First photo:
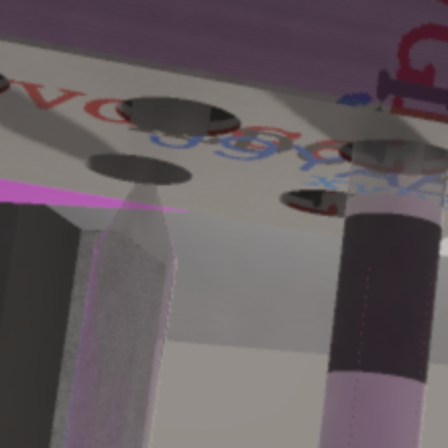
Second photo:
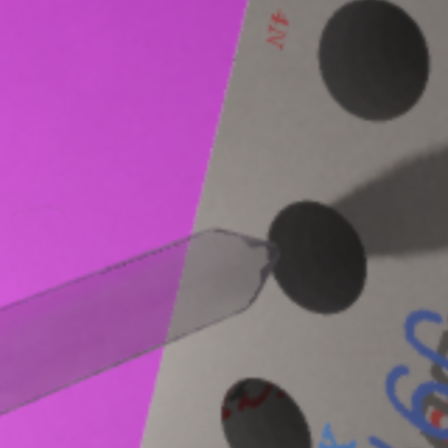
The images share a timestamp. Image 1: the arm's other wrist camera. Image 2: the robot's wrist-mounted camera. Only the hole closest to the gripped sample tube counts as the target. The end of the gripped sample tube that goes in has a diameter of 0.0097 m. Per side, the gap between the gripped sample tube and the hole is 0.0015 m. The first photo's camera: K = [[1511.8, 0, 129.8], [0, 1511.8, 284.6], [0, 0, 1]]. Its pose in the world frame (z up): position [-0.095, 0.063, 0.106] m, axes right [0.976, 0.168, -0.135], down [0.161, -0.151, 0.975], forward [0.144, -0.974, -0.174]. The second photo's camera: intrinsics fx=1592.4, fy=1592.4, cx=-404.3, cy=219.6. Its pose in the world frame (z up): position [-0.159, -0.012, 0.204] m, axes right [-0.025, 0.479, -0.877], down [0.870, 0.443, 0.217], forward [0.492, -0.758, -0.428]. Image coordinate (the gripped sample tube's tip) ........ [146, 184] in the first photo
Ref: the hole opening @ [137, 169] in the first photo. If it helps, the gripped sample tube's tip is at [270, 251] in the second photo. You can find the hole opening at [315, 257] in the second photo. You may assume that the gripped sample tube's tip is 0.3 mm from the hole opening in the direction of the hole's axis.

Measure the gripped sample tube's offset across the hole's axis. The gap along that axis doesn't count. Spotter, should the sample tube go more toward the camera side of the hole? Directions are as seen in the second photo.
Yes

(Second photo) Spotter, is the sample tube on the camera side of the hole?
No

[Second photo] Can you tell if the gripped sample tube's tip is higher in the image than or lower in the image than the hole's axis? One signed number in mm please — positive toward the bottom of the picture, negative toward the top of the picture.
-2.2

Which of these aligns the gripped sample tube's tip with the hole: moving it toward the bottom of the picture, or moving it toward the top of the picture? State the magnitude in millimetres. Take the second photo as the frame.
2.2 mm down

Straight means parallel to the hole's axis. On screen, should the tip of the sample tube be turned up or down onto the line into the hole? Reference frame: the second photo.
down

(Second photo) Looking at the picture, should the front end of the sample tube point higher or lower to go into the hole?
lower

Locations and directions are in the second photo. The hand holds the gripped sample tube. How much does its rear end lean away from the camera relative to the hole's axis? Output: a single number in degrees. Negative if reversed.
-5.0
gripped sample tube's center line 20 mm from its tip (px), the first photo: [121, 347]
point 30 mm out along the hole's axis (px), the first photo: [101, 428]
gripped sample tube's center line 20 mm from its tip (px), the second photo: [154, 298]
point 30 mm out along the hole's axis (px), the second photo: [111, 325]
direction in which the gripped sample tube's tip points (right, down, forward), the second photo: [0.83, -0.24, 0.51]
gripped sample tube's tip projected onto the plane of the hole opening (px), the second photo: [271, 251]
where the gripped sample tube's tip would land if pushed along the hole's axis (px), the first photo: [146, 182]

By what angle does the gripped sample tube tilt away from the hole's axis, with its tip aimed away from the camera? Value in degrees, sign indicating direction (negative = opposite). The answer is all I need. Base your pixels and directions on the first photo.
5.7
